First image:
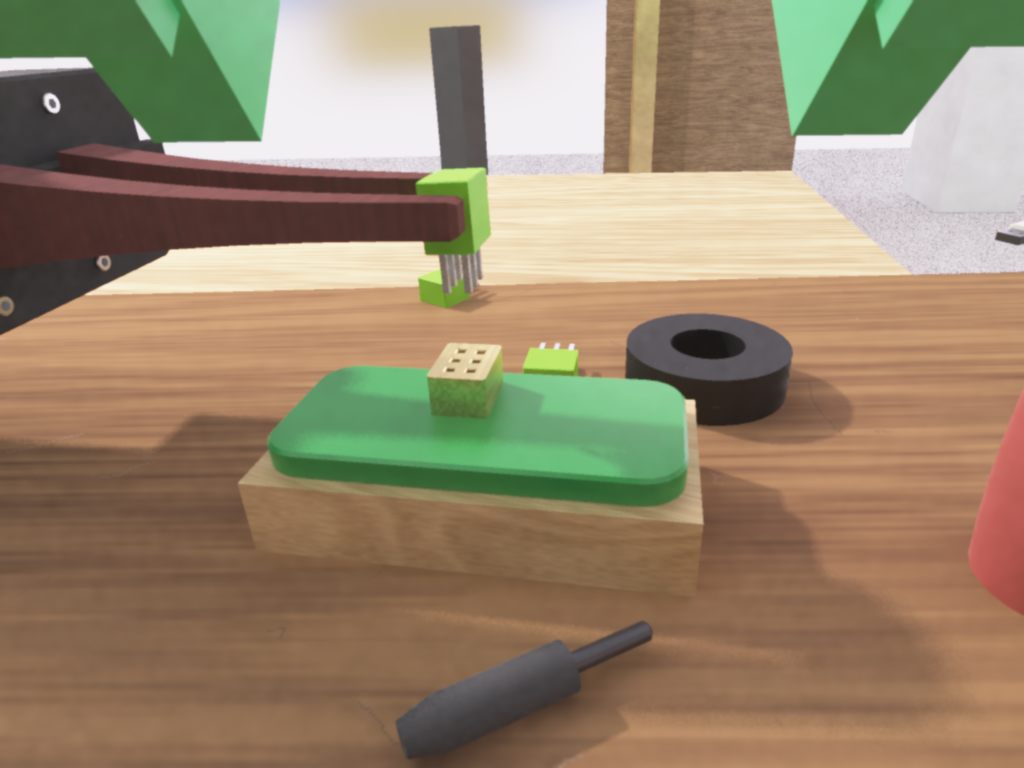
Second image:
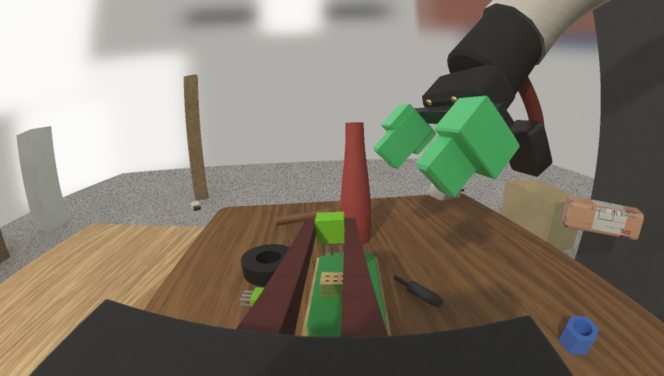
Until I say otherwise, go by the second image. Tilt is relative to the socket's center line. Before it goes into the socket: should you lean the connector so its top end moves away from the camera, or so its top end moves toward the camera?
away

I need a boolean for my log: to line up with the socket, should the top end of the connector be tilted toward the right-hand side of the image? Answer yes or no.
yes

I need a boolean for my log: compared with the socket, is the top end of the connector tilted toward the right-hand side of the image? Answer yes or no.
no

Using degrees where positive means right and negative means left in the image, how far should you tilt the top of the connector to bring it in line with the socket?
2°

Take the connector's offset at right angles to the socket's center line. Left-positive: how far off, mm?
1 mm

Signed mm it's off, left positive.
1 mm

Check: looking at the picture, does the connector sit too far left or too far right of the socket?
Too far left

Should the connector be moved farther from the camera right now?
No

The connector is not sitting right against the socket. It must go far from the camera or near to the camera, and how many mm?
Near to the camera, by 1 mm.

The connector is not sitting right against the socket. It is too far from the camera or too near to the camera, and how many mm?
Too far from the camera, by 1 mm.
